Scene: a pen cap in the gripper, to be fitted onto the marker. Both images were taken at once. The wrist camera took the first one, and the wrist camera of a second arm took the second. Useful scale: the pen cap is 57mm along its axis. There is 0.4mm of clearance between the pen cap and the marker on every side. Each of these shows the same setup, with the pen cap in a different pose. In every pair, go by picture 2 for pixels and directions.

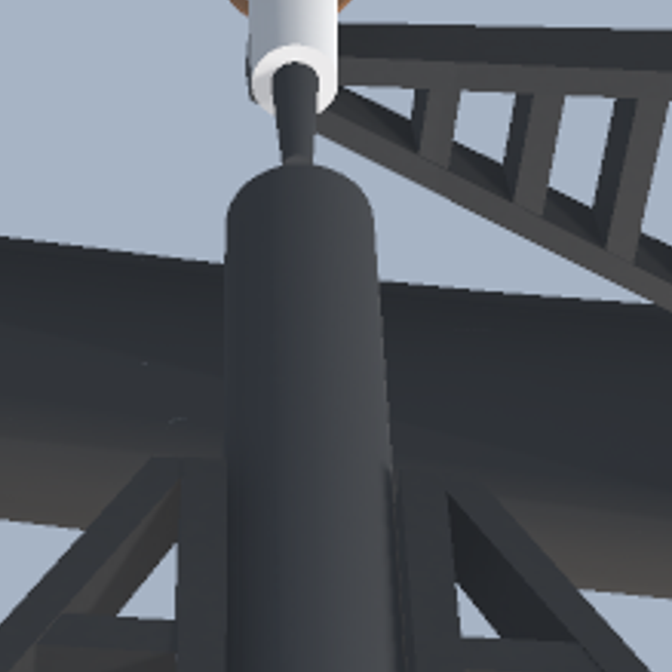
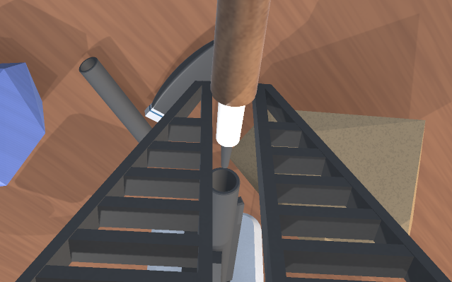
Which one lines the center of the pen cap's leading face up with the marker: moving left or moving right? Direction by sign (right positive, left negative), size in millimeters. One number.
0.0
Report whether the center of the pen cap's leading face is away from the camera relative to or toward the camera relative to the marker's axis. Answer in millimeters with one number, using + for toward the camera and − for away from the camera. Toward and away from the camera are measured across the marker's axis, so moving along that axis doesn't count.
0.0
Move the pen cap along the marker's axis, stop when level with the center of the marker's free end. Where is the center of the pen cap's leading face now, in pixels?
(224, 165)

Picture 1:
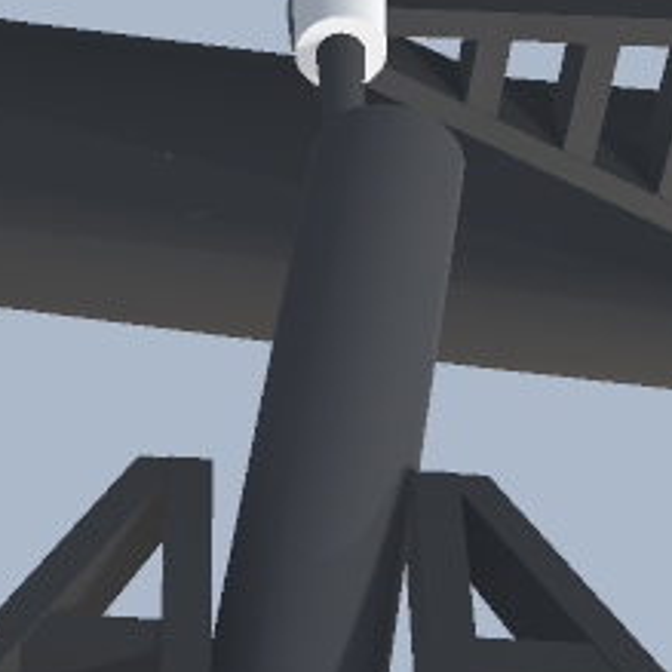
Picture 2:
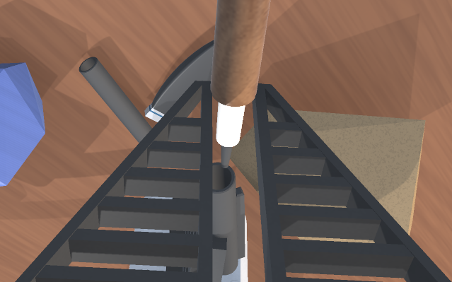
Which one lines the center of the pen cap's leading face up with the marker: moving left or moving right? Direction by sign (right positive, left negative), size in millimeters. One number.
1.5
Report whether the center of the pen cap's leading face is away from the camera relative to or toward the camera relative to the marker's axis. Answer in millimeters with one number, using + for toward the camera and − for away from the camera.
2.7
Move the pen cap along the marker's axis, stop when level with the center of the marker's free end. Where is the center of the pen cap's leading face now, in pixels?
(218, 172)

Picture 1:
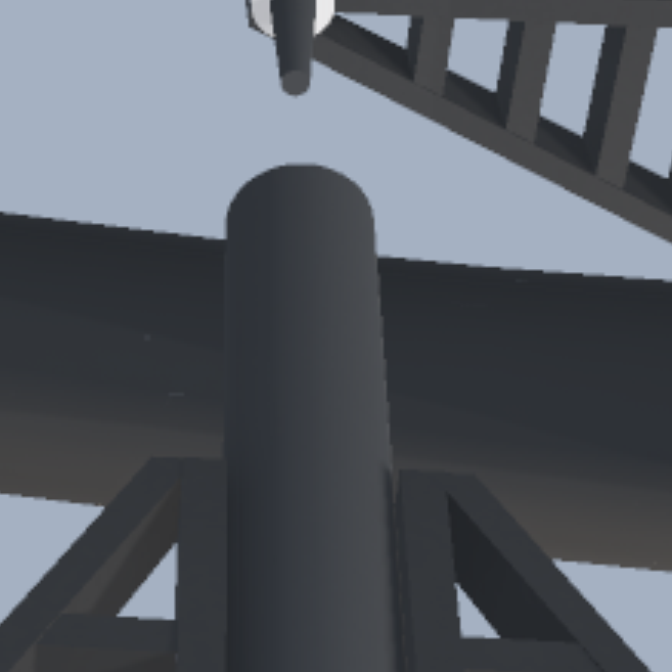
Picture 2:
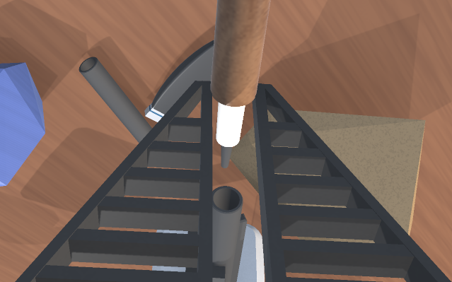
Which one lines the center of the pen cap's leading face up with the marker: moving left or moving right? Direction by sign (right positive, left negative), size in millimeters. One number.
-1.6
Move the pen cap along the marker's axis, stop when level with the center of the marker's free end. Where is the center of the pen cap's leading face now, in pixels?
(230, 166)

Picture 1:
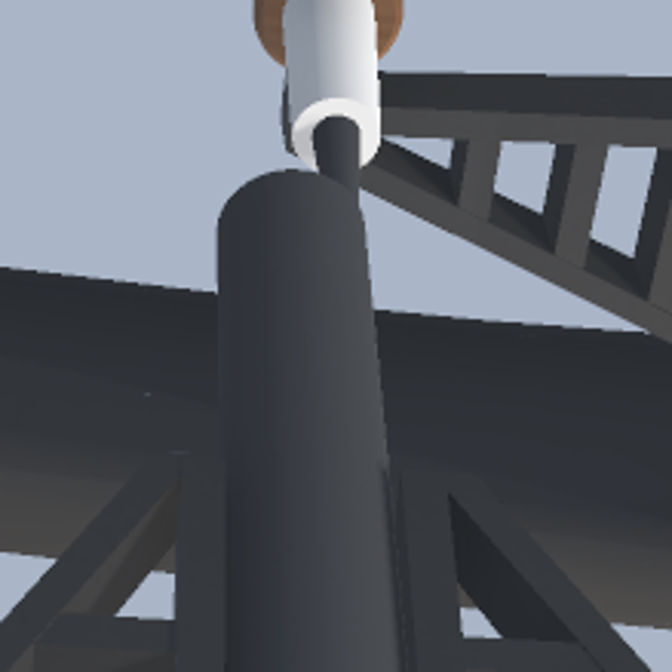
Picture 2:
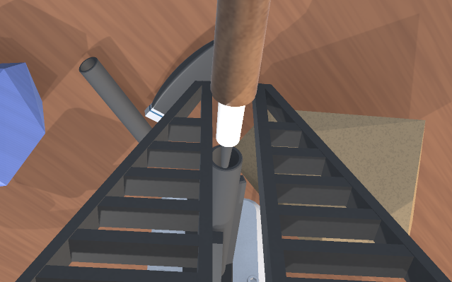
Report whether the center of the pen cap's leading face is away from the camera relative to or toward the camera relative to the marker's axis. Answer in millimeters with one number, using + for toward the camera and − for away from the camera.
-3.3
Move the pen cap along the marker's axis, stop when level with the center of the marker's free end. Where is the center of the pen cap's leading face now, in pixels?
(225, 155)
